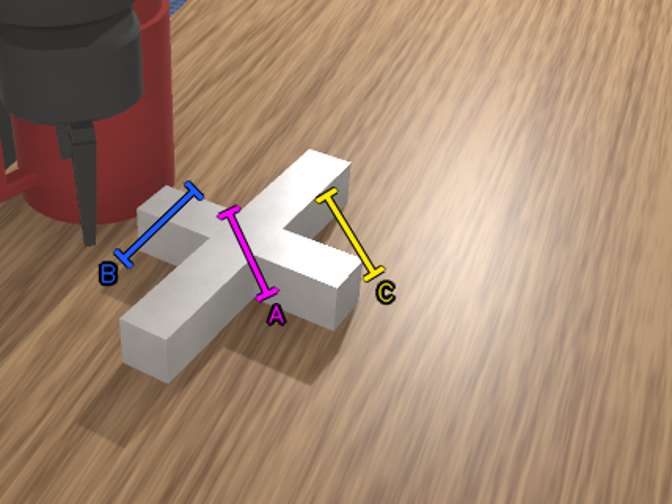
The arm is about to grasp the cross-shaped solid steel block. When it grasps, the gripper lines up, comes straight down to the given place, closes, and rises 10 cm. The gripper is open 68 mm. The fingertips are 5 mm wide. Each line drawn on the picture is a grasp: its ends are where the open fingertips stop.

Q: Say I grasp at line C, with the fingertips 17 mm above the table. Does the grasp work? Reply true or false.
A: false
